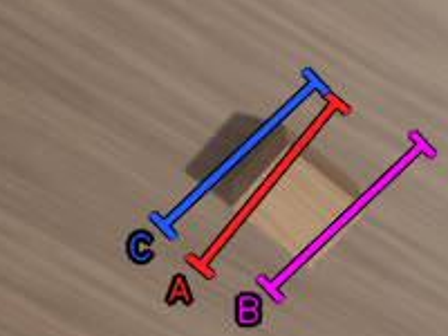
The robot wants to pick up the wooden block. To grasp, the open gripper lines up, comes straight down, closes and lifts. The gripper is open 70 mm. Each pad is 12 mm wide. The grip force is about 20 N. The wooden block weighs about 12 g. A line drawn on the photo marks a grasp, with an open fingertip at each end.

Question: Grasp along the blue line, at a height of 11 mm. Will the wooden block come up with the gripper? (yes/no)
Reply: no
